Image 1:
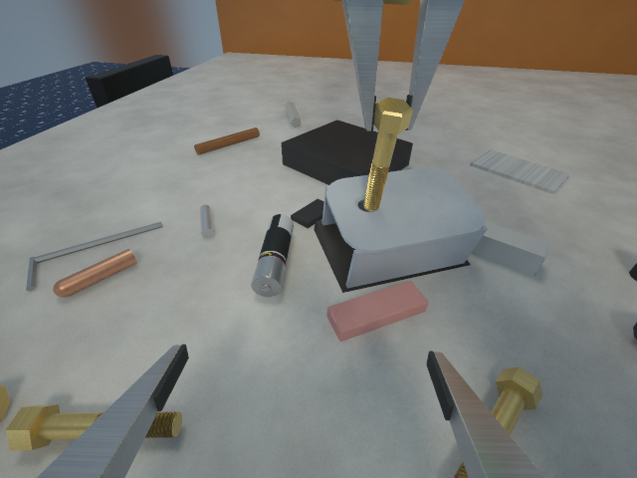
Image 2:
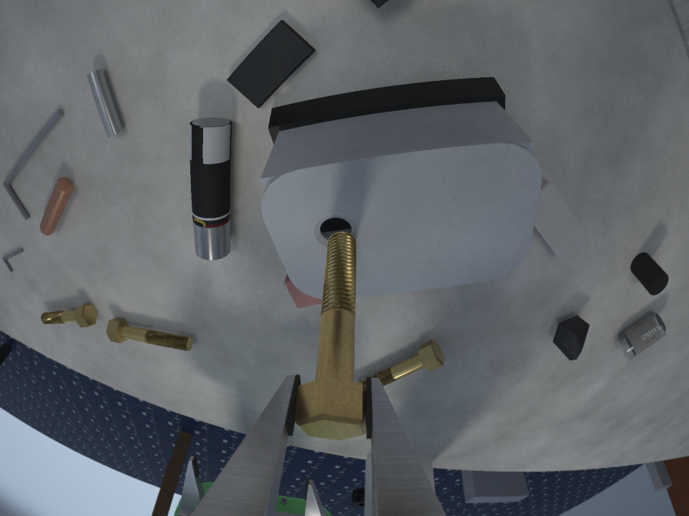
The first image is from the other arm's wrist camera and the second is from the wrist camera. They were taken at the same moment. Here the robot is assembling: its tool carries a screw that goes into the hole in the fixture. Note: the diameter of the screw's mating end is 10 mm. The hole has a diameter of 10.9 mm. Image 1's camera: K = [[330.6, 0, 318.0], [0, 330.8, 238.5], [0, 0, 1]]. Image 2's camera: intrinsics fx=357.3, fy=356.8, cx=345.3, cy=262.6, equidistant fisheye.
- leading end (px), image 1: (371, 206)
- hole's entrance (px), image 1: (366, 203)
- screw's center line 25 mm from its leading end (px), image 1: (378, 173)
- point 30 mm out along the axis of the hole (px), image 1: (376, 164)
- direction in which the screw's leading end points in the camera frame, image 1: [-0.04, 0.65, 0.76]
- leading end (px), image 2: (342, 241)
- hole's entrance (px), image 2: (335, 232)
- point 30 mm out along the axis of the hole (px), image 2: (332, 302)
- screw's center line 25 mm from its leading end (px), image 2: (339, 298)
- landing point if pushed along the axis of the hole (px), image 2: (342, 239)
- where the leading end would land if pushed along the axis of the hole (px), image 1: (371, 207)
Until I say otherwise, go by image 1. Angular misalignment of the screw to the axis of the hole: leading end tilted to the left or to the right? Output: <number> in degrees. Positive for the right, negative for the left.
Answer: 1
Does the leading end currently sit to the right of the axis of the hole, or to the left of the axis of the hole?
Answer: right
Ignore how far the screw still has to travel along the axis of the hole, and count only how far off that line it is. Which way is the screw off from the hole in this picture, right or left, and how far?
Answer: Right, 3 mm
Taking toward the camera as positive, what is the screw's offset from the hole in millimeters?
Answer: 2 mm
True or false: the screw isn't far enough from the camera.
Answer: True
